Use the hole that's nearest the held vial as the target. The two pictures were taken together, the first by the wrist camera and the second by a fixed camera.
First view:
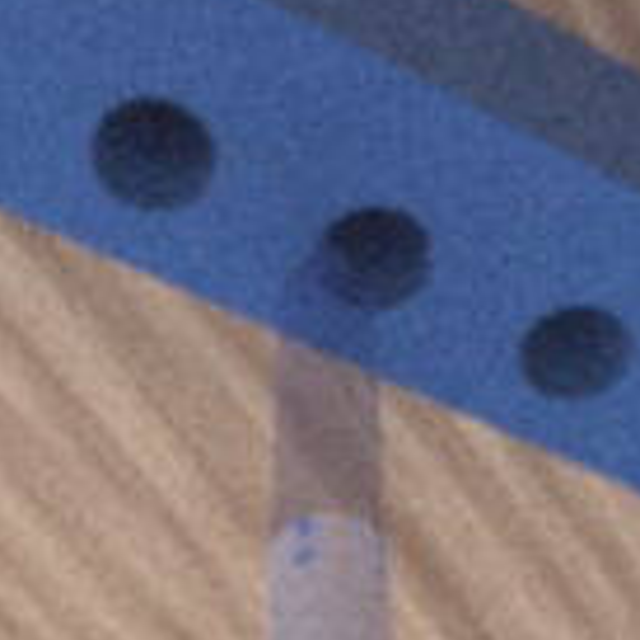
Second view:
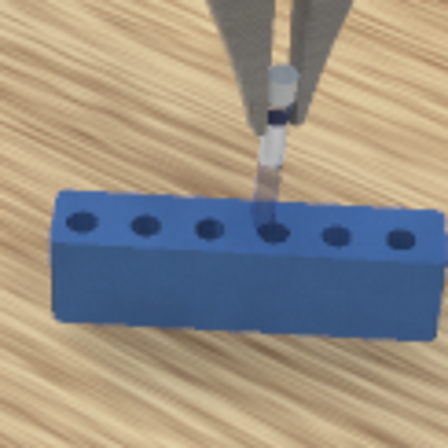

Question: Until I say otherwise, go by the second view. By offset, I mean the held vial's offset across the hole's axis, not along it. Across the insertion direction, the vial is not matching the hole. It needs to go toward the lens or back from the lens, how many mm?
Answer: Back from the lens, 1.2 mm.
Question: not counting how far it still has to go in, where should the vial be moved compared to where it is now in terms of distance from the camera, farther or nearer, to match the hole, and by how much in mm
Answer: farther, 1.2 mm
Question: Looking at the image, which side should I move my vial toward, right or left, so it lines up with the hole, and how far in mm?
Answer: Right, 4.8 mm
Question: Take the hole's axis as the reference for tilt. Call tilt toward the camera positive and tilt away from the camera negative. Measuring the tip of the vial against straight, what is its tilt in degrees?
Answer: -5°
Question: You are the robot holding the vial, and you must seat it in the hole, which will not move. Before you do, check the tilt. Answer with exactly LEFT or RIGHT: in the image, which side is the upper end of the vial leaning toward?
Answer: RIGHT
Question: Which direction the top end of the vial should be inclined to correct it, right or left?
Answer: It should be inclined to the left.
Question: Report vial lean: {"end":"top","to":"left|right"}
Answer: {"end":"top","to":"right"}
